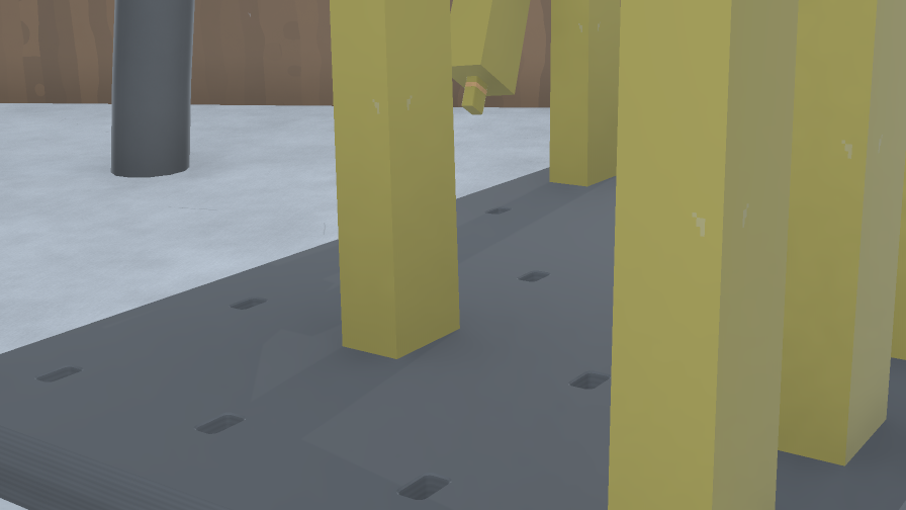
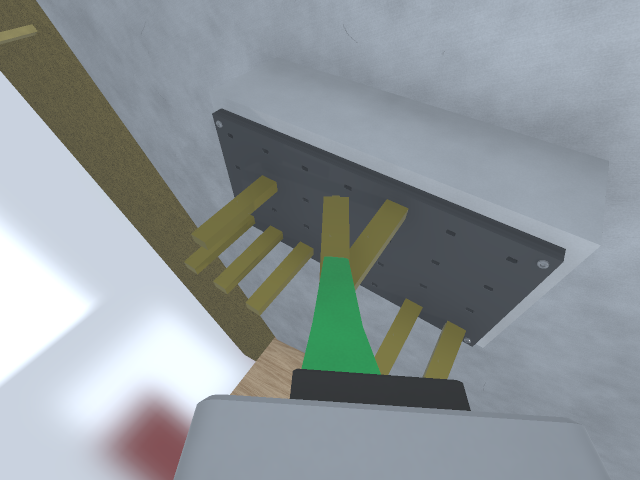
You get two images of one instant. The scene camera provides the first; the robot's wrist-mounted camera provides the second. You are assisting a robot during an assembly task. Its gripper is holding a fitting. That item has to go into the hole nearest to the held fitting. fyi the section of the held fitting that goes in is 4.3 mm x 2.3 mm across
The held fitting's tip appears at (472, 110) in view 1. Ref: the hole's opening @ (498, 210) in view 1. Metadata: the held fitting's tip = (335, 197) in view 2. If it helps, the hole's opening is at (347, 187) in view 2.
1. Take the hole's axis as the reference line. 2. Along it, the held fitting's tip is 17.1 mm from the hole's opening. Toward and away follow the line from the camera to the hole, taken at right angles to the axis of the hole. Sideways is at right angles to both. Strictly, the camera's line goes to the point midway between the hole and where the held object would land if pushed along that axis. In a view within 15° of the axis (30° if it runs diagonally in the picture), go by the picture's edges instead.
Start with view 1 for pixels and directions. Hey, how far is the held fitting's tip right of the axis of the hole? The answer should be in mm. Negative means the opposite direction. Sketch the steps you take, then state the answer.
Tip at (472, 110), hole at (498, 210)
Gap along the axis ≈ 17.1 mm
Pushed straight in, it lands at (473, 203)
Its miss has a component of 24.4 px left
Scale that way ≈ 5.56 px/mm
Offset = 24.4 / 5.56 = 4.4 mm
Answer: -4.4
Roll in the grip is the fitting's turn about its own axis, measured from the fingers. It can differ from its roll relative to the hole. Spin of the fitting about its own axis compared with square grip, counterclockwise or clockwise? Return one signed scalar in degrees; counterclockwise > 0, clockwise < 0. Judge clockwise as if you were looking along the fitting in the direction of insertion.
4
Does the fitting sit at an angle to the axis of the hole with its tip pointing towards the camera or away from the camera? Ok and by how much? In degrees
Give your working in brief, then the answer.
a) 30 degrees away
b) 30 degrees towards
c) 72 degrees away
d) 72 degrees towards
If it were straight, the fitting would be seen about 81° from end-on
It's seen about 111° from end-on
Its rear end leans 111 - 81 = 30° away from the camera, so its tip points towards the camera
Answer: b
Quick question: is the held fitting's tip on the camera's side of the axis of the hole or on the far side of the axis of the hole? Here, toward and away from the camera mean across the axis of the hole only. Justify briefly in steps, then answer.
View 1: tip at (472, 110), hole at (498, 210)
View 2: tip at (335, 197), hole at (347, 187)
Let g be the gap along the axis, d the offset away from view 1's camera, and s the offset to the right in view 1
s ≈ -4.4 mm
In view 1 it looks 17.9 mm out along the axis: 0.97 g + 0.24 d = 17.9
In view 2 it looks 7.9 mm out along the axis: 0.73 g - 0.6 d + 0.33 s = 7.9
Solving: g = 17.1 mm, d = 5.3 mm
Answer: Far side
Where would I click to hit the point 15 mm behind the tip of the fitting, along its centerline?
(486, 33)
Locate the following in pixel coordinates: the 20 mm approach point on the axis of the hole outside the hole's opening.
(496, 98)
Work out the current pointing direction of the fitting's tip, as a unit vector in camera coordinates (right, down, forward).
[-0.18, 0.96, -0.24]
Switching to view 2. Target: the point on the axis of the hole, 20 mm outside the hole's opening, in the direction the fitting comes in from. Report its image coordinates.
(329, 207)
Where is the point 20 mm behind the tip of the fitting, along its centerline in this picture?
(335, 220)
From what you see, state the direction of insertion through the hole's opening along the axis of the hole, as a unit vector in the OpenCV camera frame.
[0.54, -0.64, 0.54]
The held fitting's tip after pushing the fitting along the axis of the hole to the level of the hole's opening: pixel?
(351, 180)
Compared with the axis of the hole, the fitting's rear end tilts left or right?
Right
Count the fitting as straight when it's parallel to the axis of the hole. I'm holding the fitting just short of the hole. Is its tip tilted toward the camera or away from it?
Away from the camera.
